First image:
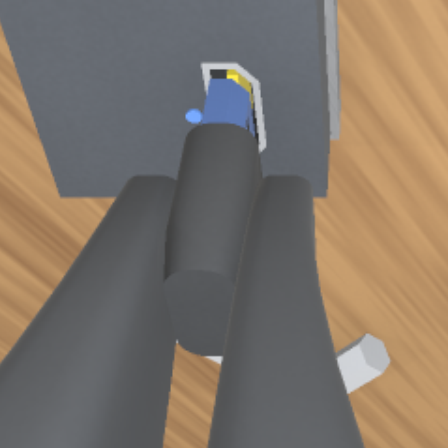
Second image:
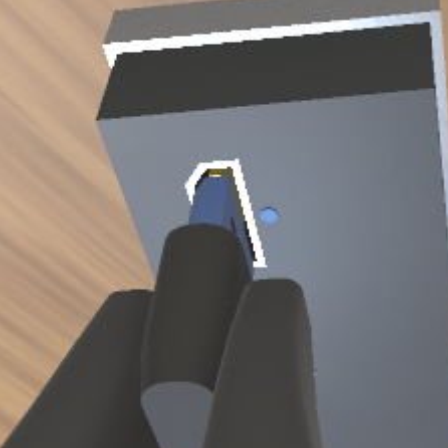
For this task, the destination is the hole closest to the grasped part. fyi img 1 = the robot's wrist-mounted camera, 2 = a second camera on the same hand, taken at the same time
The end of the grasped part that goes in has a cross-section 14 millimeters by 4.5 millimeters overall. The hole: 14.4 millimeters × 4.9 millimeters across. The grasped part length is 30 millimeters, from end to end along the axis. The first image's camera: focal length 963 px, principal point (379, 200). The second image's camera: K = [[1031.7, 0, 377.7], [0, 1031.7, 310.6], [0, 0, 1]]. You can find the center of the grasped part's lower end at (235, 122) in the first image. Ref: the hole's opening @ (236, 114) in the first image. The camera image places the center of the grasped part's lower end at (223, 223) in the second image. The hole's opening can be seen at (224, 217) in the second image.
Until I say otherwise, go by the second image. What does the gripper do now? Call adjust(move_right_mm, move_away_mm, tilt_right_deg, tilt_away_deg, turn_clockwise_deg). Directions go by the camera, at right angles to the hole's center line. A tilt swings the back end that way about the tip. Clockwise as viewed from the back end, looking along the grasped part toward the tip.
adjust(0.0, 0.1, 0, 0, 0)

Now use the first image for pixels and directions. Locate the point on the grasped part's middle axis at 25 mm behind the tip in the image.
(210, 279)

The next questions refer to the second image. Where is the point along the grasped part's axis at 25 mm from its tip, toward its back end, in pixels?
(196, 392)

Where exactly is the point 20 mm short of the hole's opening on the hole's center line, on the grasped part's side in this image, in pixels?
(204, 346)

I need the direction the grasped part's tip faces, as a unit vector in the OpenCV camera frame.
[0.00, -0.72, 0.69]

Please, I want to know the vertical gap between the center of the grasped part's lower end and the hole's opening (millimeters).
1.2 mm

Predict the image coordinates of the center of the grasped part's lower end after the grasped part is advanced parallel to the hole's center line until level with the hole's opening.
(224, 216)

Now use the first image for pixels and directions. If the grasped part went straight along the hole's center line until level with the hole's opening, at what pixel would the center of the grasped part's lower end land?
(236, 115)
